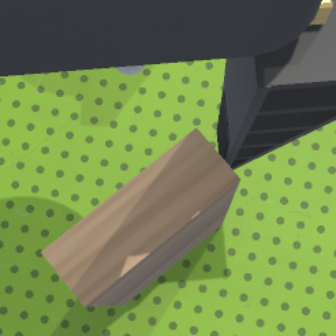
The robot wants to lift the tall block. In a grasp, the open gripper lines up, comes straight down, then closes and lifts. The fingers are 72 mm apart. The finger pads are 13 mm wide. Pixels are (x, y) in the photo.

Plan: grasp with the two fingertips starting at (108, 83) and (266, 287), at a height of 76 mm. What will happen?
It's held firmly, and lifts cleanly.
